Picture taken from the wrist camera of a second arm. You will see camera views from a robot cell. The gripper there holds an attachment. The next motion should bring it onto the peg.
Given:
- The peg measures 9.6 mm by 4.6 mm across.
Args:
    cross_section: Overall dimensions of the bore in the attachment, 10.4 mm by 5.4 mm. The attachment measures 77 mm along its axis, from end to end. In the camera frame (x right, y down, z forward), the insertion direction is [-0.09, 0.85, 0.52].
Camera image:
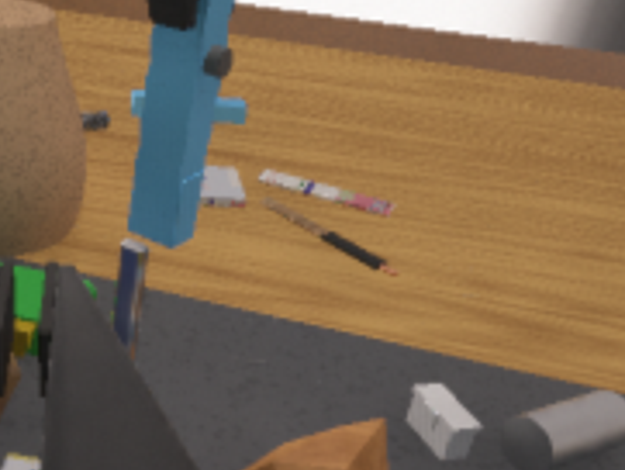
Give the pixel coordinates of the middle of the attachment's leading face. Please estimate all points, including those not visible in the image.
(159, 234)

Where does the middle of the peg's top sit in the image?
(135, 243)

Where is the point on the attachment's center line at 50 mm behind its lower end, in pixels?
(184, 70)

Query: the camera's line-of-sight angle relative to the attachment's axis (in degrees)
64°

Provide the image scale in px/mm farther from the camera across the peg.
1.5

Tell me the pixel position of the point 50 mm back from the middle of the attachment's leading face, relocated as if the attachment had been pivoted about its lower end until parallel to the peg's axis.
(183, 70)

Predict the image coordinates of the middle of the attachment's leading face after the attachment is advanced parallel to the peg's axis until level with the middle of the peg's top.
(158, 246)

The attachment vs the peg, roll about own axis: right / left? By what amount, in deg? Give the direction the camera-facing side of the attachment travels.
Unclear from this view: probably between 10° left and 19° right. I'd look again from closer, or from another side.

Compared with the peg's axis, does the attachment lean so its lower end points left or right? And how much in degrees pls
0°

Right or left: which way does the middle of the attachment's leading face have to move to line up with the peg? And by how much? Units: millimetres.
Left, 6.8 mm

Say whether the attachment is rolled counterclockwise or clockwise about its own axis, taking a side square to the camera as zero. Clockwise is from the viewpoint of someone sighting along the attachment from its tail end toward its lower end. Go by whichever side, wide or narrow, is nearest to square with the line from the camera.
Clockwise
